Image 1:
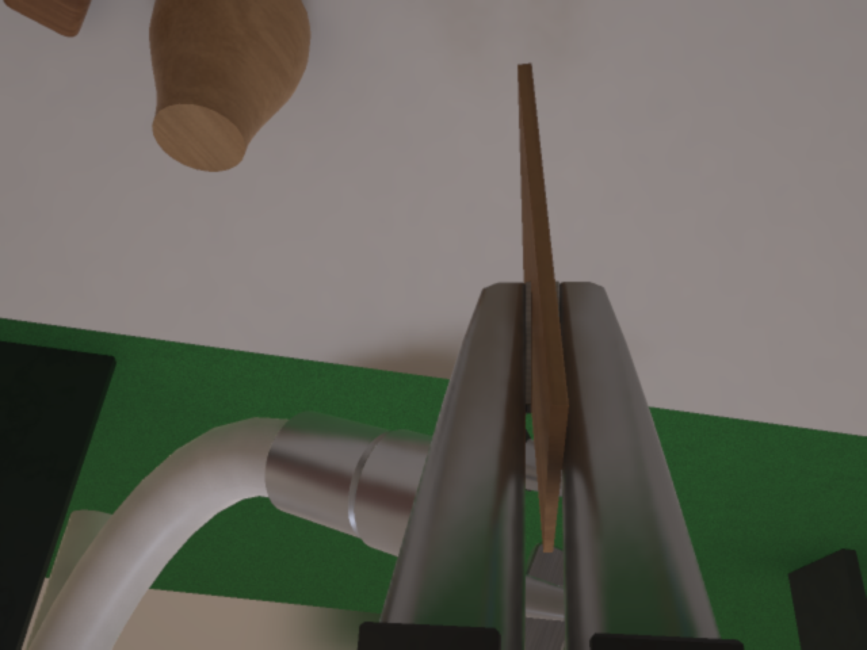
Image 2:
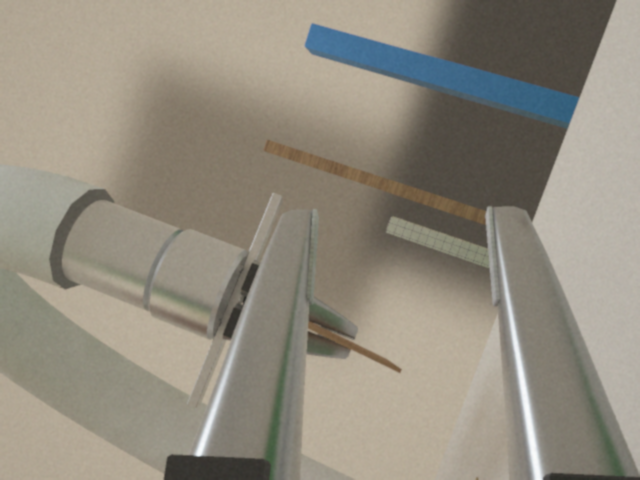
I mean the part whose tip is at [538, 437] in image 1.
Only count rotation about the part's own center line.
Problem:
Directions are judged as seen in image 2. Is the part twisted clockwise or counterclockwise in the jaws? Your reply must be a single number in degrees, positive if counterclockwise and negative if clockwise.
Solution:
-4.6
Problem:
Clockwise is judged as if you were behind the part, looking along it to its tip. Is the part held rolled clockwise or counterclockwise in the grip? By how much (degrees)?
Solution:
4.6° counterclockwise
